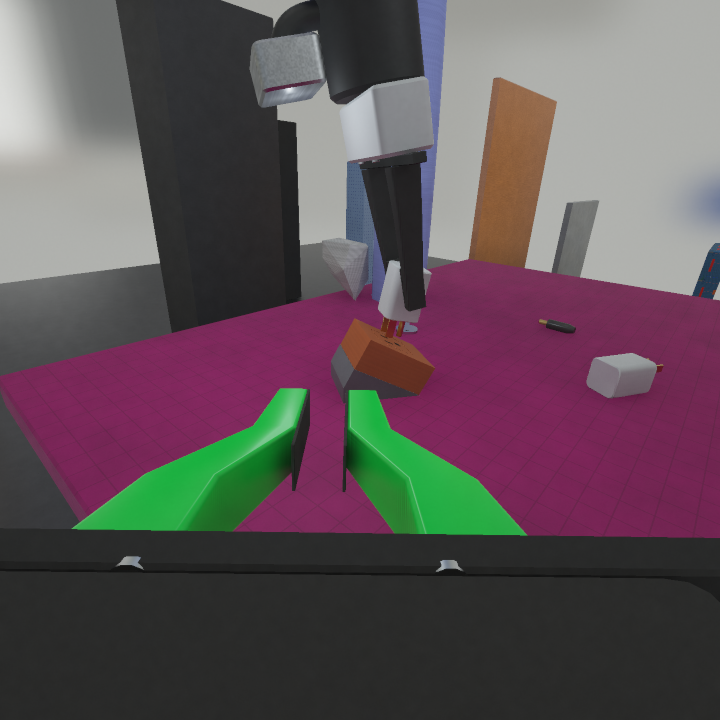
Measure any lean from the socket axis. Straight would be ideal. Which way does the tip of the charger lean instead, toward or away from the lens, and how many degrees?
Away from the lens, 9°
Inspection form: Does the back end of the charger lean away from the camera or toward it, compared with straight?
The back end leans 9° toward the camera.
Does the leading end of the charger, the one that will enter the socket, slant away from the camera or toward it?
away
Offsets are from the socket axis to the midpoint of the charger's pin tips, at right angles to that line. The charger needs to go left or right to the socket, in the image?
Right
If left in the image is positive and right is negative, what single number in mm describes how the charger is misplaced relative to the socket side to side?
+2.3 mm
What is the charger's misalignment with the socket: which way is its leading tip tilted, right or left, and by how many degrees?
Right, 14 degrees
